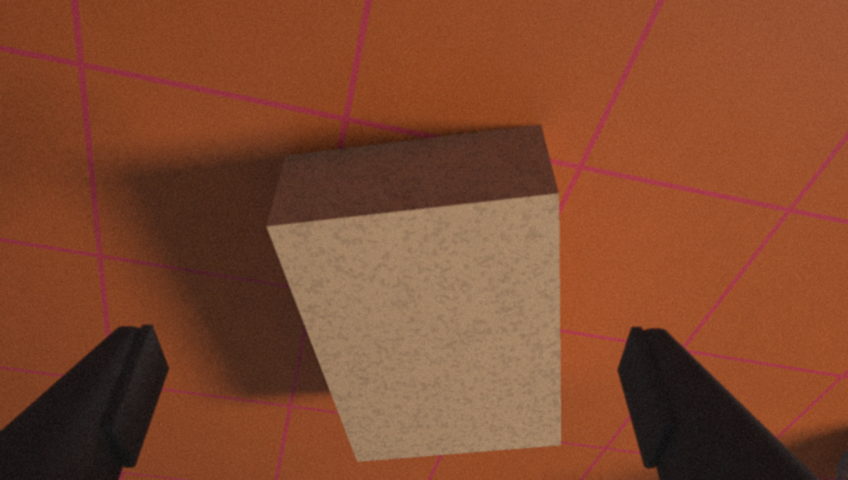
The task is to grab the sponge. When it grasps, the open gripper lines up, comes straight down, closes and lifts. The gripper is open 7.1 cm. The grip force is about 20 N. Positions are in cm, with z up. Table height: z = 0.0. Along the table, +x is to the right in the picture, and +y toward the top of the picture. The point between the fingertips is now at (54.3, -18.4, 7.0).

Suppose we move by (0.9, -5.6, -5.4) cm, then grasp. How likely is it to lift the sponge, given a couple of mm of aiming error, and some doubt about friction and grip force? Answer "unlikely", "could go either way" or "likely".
likely

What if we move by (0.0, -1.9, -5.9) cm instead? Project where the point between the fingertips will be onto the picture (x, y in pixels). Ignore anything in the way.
(402, 206)

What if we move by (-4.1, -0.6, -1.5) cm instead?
(164, 304)

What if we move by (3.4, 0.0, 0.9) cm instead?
(624, 392)

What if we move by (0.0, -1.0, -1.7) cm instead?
(398, 308)
